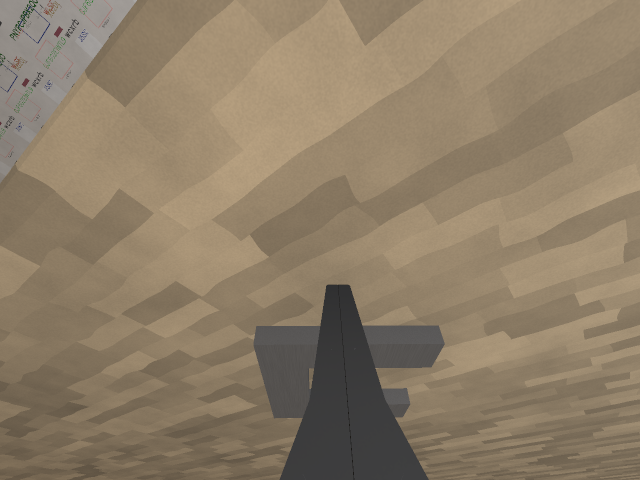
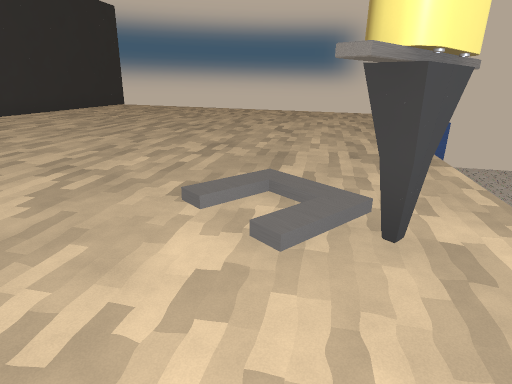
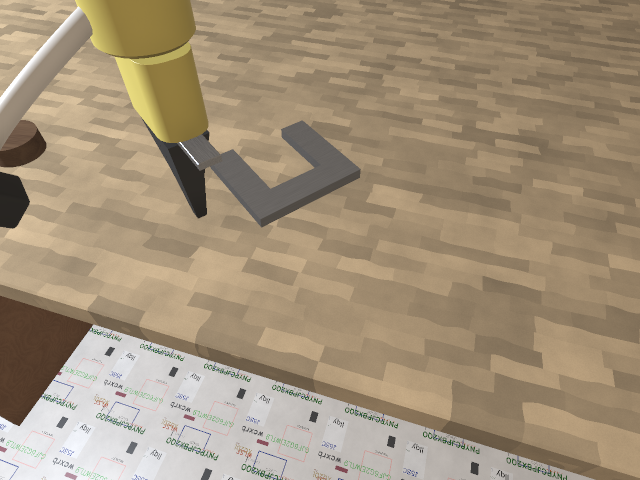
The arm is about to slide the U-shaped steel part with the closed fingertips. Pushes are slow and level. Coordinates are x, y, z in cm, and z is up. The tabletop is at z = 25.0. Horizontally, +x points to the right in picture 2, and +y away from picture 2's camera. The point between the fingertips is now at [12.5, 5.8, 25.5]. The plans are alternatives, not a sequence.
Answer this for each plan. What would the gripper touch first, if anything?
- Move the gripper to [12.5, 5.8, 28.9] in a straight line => Nothing
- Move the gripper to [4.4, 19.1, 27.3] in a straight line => The U-shaped steel part
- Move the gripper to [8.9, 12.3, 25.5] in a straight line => The U-shaped steel part
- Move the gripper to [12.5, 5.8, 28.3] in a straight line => Nothing
